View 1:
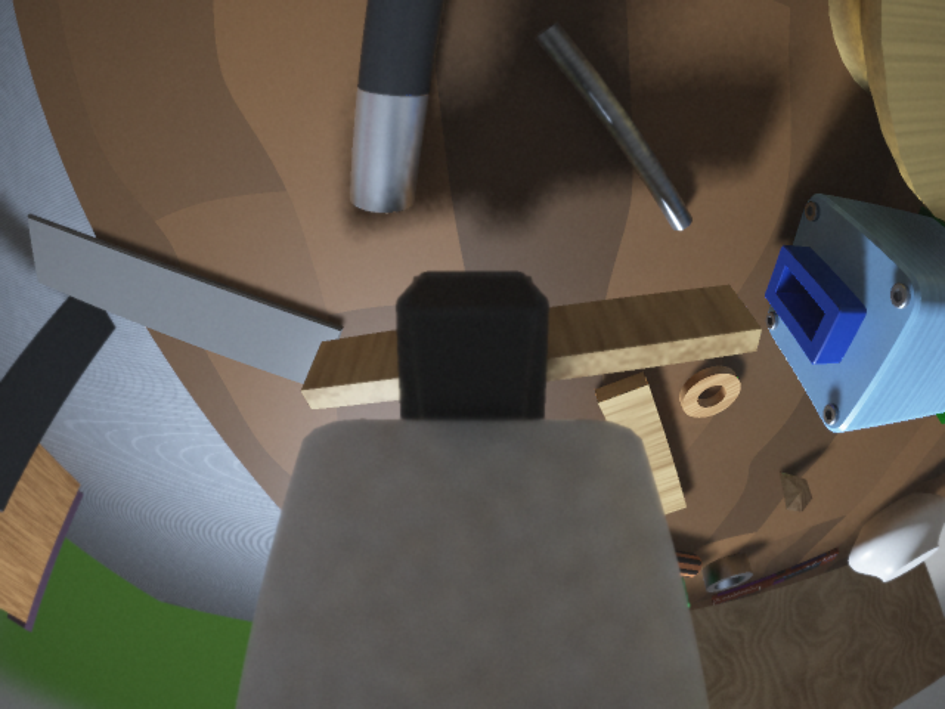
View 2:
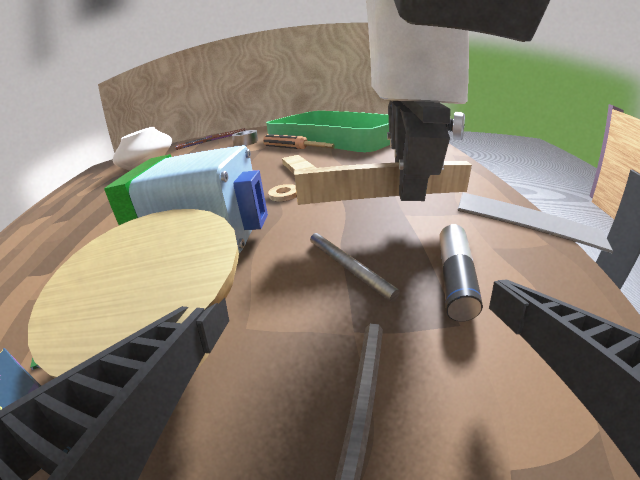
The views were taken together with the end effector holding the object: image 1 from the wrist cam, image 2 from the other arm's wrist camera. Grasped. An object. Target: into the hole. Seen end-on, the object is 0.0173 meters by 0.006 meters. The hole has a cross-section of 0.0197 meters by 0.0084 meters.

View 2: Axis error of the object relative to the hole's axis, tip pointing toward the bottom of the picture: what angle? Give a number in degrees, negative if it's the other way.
3
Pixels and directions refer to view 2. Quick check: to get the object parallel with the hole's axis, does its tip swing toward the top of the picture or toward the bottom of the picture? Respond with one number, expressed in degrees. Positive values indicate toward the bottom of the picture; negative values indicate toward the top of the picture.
-3
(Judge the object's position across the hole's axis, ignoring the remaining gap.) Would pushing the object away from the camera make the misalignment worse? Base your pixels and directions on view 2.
No
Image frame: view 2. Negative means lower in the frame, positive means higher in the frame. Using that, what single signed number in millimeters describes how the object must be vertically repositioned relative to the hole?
-5.0 mm
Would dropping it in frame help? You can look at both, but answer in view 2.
Yes
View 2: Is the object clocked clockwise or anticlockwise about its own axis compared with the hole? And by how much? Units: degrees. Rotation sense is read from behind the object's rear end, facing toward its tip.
anticlockwise, 3°
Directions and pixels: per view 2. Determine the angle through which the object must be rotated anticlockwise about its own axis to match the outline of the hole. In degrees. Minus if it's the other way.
-3
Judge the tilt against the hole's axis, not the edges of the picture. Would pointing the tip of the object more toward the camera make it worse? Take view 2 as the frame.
Yes
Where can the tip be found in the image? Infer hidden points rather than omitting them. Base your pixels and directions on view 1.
(743, 316)
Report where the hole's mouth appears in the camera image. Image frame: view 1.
(798, 301)
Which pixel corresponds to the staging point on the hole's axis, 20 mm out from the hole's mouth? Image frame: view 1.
(734, 300)
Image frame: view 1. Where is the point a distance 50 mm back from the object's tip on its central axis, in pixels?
(526, 345)
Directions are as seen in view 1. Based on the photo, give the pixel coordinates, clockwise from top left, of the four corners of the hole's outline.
(785, 266), (824, 313), (811, 340), (775, 292)
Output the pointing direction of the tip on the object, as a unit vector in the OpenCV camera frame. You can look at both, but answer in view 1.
[0.98, -0.13, -0.14]
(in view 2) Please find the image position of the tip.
(295, 187)
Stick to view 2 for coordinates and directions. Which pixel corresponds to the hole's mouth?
(260, 199)
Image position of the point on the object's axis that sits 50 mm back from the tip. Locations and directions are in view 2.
(389, 179)
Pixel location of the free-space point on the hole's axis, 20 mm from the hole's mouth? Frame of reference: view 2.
(296, 197)
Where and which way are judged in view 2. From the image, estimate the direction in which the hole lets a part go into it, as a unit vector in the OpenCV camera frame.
[-0.99, 0.03, 0.10]
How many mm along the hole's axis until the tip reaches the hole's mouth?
20.2 mm
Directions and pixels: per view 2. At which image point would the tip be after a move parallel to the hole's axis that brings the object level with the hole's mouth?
(258, 190)
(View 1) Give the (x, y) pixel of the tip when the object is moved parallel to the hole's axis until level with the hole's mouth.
(808, 316)
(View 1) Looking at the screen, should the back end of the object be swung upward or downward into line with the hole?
upward
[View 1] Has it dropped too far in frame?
Yes
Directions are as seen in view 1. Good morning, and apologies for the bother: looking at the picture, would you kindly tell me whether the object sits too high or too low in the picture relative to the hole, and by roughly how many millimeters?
Too low, by 3.5 mm
